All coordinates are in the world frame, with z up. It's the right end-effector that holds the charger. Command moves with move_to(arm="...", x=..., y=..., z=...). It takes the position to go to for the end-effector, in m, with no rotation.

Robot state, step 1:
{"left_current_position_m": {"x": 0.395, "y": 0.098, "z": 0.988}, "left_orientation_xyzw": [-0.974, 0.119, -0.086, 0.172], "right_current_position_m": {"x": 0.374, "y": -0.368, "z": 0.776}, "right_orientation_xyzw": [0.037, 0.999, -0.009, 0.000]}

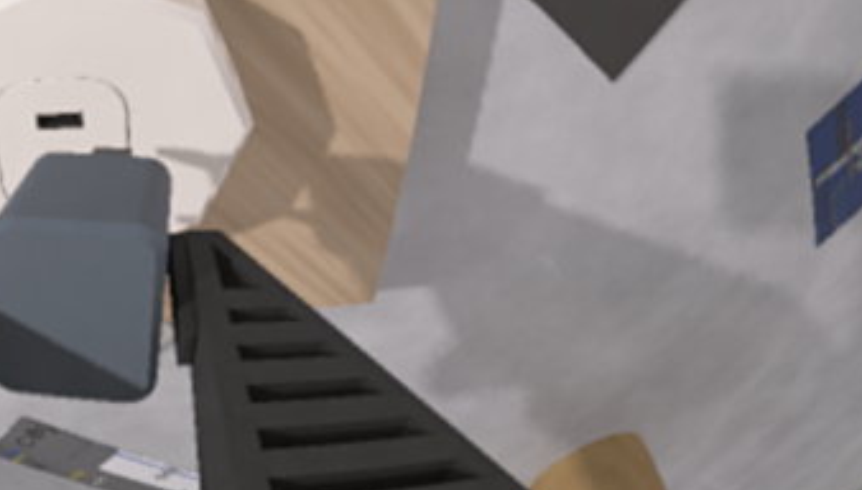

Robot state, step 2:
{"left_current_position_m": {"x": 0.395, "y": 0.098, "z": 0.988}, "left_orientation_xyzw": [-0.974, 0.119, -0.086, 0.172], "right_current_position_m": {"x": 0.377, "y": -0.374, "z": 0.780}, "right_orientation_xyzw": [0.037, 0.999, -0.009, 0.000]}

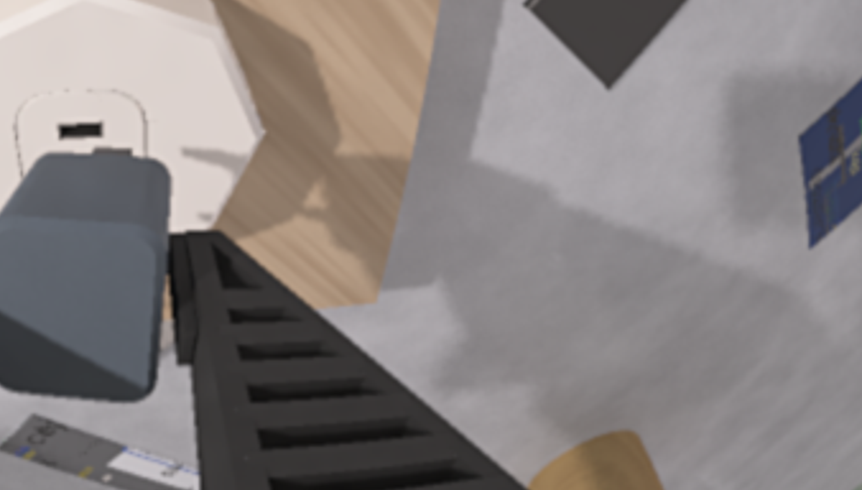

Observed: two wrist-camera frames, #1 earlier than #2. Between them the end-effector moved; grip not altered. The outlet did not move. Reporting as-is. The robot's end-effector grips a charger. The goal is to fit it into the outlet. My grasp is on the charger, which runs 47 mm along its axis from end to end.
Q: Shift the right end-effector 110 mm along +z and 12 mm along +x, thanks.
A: move_to(arm="right", x=0.389, y=-0.374, z=0.890)
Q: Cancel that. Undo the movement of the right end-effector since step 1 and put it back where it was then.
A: move_to(arm="right", x=0.374, y=-0.368, z=0.776)
